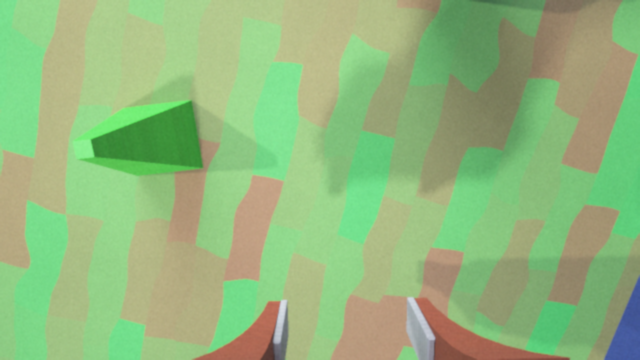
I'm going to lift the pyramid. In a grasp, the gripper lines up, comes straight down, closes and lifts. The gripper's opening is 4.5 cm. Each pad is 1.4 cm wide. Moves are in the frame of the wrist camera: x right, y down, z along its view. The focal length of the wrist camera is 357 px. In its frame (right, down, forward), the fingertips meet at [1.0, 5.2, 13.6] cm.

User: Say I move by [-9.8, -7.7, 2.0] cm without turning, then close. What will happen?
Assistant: It's held firmly, and lifts cleanly.

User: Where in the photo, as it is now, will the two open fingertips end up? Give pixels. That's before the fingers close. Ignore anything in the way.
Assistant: [66, 122] and [169, 120]

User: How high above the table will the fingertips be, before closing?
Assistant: 5.5 cm

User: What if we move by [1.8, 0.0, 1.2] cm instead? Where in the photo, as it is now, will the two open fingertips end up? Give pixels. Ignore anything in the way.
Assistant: [333, 306] and [442, 303]

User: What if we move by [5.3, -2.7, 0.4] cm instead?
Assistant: [425, 243] and [540, 240]
